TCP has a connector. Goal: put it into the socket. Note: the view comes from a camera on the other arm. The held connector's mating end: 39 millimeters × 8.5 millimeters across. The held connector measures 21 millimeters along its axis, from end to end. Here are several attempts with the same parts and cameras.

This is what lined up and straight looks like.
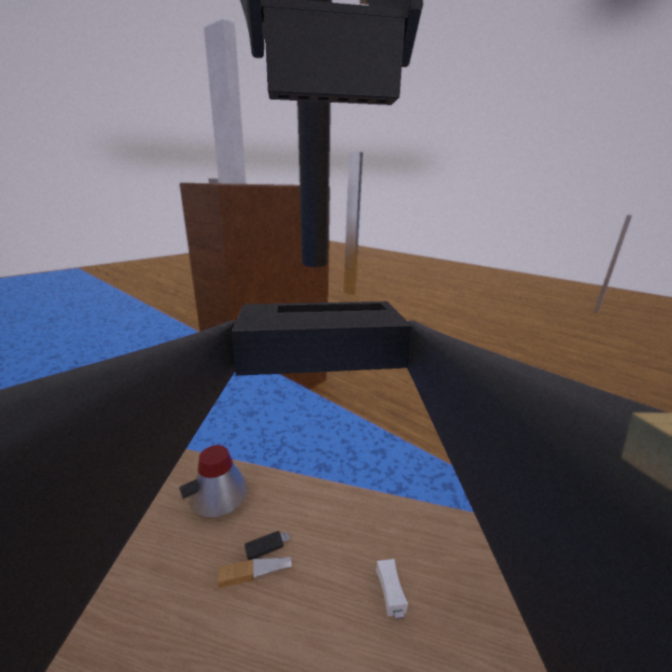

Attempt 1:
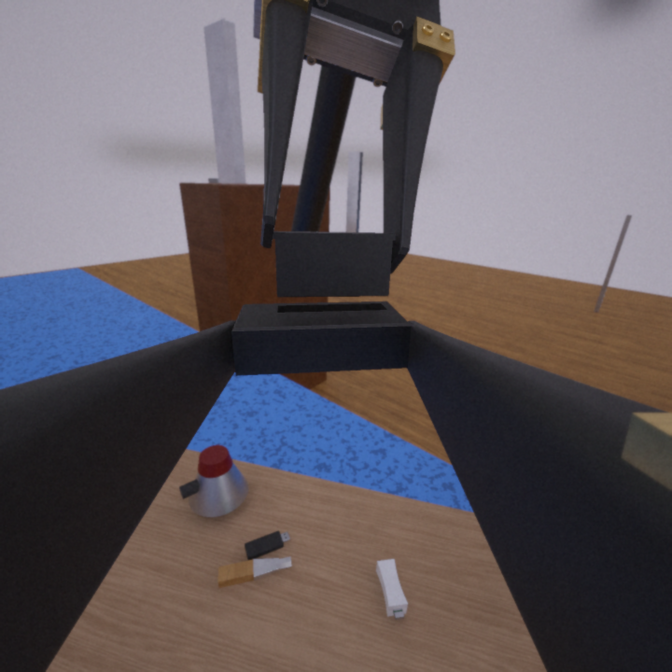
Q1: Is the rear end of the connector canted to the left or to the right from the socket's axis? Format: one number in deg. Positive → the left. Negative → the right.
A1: -0.4
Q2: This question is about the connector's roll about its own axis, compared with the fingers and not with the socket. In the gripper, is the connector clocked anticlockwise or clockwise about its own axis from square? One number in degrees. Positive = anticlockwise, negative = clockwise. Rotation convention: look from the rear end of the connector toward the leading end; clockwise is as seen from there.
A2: -1.3

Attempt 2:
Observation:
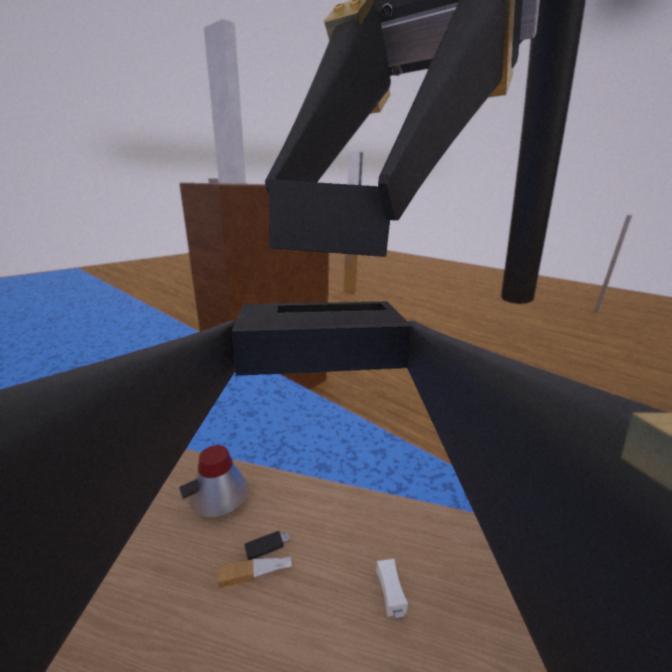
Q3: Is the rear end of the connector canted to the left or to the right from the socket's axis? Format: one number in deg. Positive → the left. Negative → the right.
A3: -2.8
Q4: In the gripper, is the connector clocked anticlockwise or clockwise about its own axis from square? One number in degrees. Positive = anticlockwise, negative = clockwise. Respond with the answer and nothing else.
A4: 25.5

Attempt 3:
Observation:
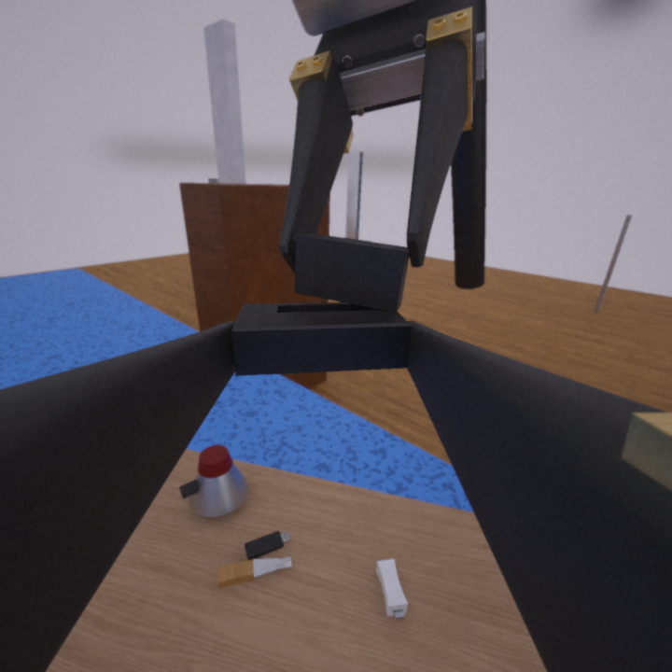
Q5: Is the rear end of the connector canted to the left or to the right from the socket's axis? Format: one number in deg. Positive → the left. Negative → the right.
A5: -4.2
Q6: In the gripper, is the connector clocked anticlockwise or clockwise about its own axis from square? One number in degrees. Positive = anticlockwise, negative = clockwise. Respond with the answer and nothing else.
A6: -0.2

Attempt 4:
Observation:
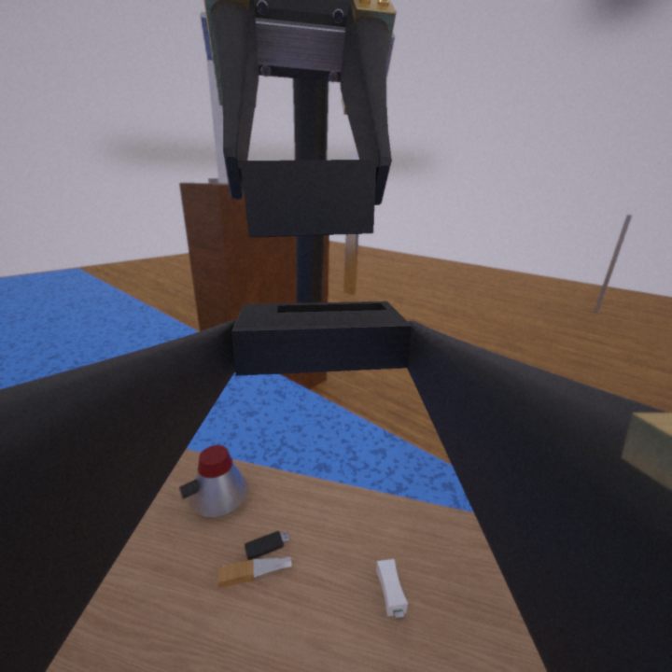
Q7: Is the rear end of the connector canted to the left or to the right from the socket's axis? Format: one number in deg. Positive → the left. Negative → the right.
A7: 1.4
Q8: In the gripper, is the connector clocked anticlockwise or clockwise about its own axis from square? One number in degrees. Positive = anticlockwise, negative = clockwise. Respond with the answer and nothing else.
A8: 0.3

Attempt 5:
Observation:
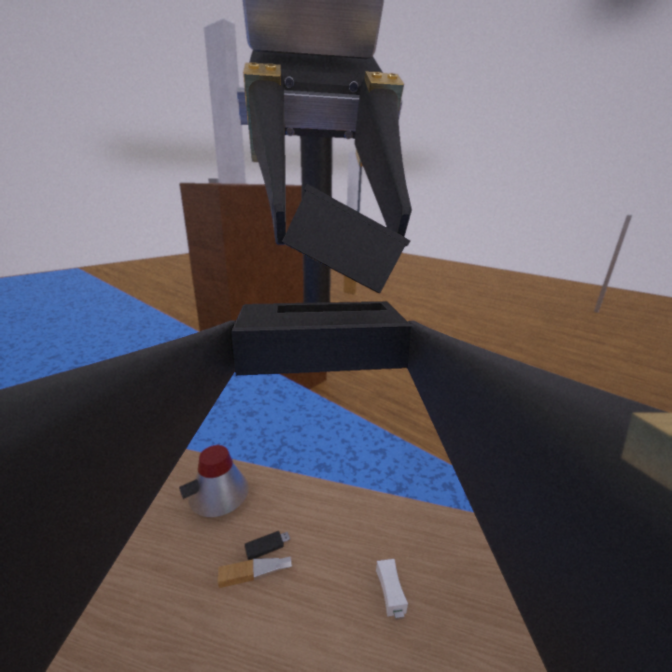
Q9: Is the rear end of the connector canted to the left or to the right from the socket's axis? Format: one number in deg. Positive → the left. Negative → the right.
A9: -26.8
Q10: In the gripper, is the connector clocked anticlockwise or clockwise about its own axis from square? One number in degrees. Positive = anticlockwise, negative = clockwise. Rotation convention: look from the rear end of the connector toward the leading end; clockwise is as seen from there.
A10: -6.8

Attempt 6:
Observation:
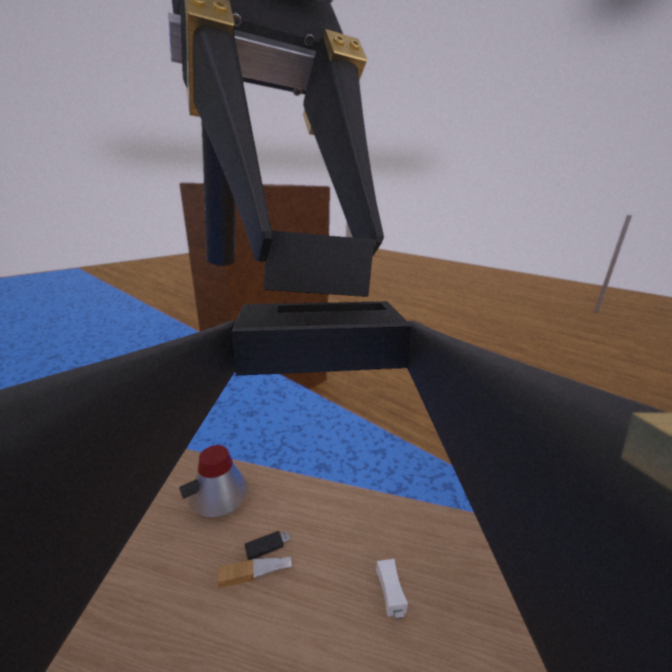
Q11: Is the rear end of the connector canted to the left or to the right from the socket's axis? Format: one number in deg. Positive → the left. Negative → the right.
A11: -4.1
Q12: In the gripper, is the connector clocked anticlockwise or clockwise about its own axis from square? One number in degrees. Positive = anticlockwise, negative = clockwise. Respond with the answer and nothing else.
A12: -18.4

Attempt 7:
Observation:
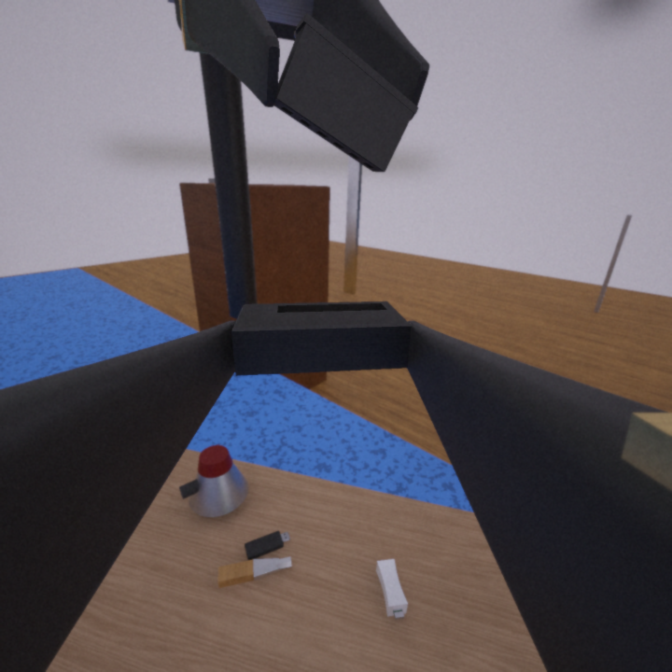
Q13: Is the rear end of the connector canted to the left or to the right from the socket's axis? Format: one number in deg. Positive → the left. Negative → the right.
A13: -25.5
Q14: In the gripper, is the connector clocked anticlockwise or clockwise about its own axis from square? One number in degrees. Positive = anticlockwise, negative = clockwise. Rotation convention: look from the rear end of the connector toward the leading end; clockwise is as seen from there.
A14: -1.3
